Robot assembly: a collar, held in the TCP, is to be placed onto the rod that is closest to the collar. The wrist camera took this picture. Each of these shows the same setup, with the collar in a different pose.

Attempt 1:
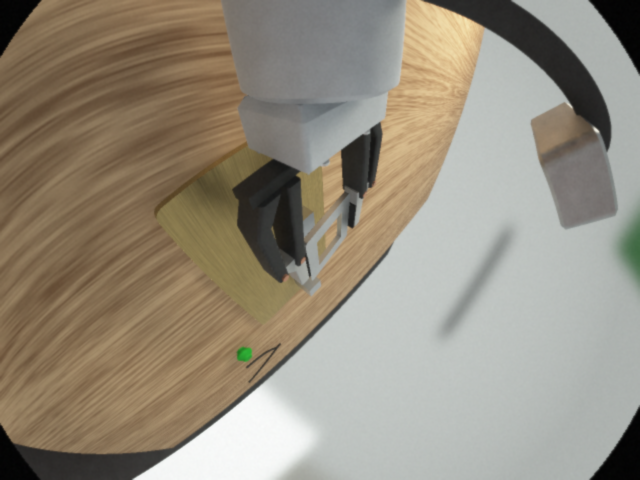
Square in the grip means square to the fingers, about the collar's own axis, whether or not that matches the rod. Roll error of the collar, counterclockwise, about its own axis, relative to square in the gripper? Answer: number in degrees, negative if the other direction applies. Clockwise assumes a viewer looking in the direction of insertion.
0

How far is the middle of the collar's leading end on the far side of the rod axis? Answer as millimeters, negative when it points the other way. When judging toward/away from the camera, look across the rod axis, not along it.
-5

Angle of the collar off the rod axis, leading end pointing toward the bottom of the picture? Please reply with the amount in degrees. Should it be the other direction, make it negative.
6
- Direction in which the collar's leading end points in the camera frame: [-0.82, -0.45, 0.37]
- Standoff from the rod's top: 21 mm

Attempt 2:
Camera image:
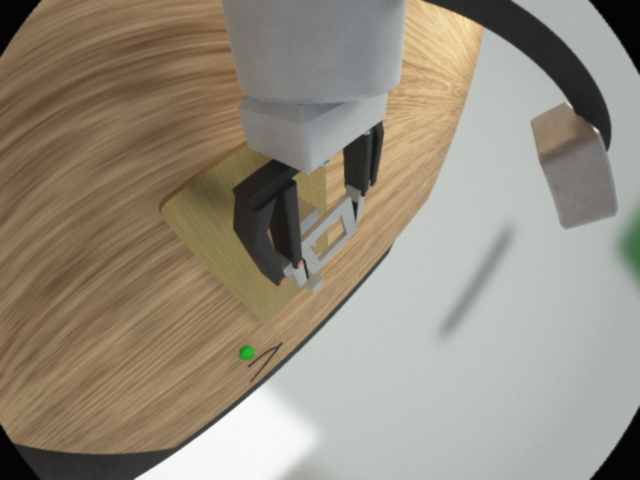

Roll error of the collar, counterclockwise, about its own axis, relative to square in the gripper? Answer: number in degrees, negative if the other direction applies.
14

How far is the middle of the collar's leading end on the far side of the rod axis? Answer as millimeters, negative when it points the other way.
-5

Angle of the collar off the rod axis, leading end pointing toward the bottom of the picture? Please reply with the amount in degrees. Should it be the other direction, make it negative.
-5
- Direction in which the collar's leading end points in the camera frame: [-0.67, -0.59, 0.45]
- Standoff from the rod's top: 21 mm

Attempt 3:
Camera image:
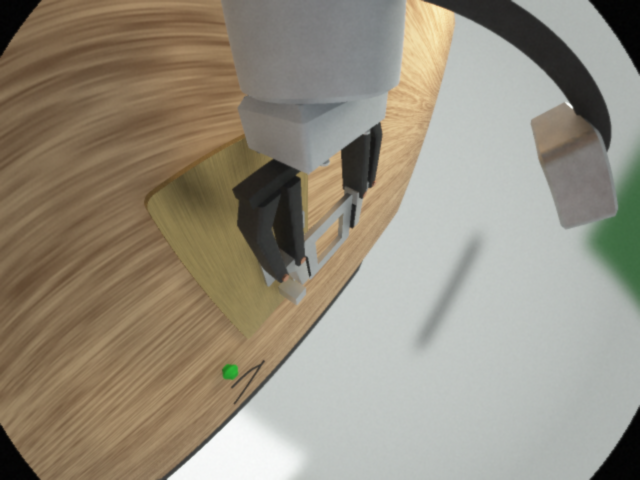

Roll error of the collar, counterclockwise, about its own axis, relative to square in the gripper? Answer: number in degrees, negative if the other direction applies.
0

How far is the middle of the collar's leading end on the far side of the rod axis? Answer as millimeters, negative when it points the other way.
-1

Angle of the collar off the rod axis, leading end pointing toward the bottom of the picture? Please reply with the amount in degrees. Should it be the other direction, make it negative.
-3
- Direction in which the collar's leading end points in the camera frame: [-0.77, -0.50, 0.39]
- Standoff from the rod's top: 26 mm

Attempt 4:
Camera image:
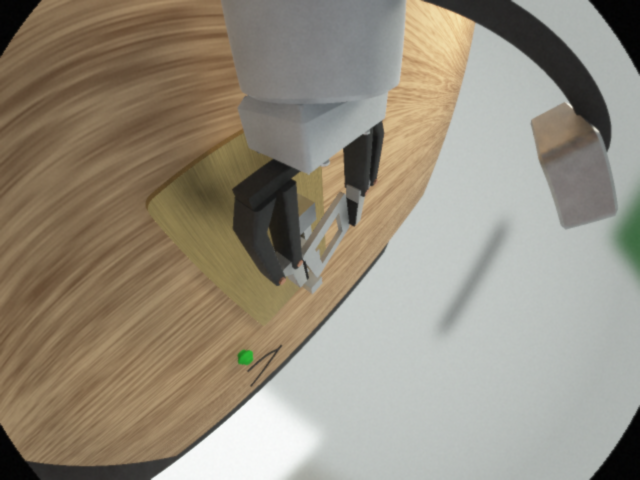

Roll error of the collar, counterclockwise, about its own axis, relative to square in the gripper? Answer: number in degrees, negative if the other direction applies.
13

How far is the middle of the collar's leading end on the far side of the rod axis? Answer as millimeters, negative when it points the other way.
5

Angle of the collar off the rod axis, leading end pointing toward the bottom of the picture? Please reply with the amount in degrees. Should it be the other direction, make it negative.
5
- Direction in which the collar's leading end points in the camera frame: [-0.83, -0.43, 0.35]
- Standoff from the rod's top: 19 mm

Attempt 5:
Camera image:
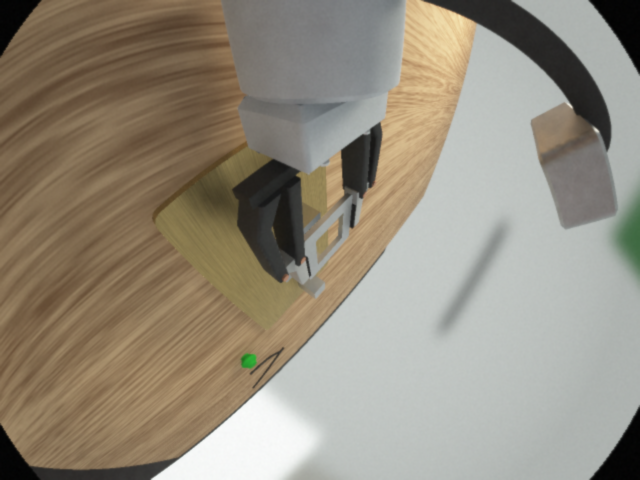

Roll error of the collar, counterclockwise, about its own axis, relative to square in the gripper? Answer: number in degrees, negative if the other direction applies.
0

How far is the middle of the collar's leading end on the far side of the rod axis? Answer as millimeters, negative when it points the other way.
0

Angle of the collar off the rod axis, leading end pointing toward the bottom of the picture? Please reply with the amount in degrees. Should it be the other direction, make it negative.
0
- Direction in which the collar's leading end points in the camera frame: [-0.77, -0.50, 0.39]
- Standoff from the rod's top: 13 mm

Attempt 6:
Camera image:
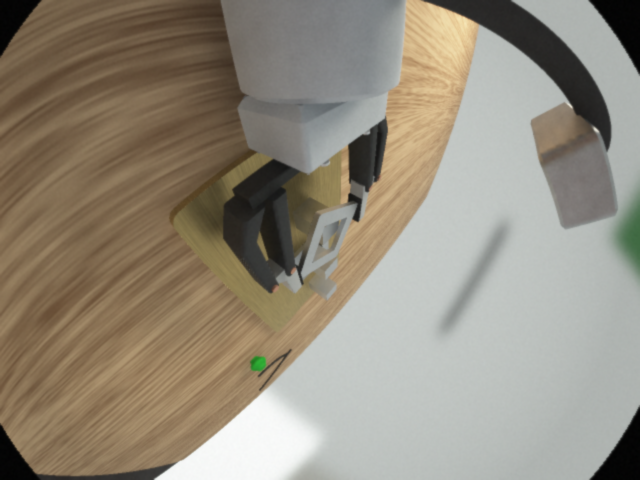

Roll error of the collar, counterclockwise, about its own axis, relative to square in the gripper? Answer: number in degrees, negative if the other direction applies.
-31

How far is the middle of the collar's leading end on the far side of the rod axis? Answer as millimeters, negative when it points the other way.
-3

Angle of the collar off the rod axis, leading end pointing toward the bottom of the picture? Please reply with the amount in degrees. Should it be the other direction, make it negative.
0
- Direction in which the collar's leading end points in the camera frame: [-0.76, -0.50, 0.40]
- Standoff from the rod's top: 1 mm

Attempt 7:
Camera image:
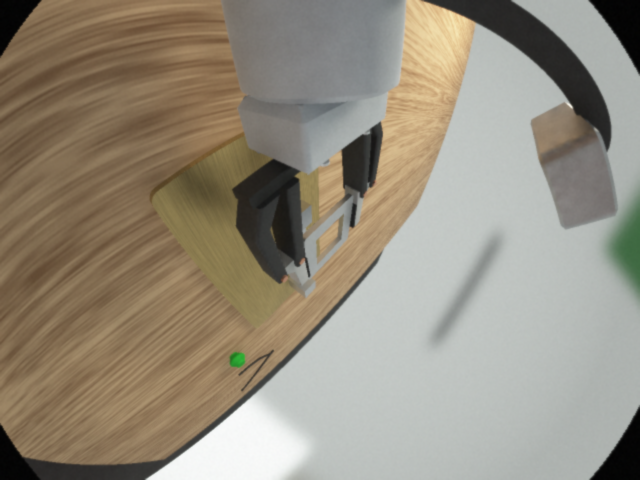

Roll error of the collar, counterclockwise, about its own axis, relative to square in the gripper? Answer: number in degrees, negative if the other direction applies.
-3

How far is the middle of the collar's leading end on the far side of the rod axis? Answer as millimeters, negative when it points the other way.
0

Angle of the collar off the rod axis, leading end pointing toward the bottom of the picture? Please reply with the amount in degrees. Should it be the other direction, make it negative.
0
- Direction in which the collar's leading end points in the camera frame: [-0.77, -0.51, 0.40]
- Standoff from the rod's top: 24 mm
